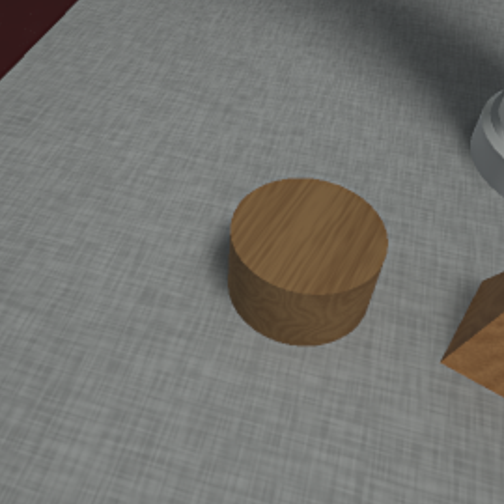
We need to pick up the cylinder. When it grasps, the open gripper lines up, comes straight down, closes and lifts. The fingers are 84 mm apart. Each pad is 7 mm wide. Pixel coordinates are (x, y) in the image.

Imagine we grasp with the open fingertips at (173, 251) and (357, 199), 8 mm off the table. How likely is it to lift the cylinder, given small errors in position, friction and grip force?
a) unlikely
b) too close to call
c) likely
a
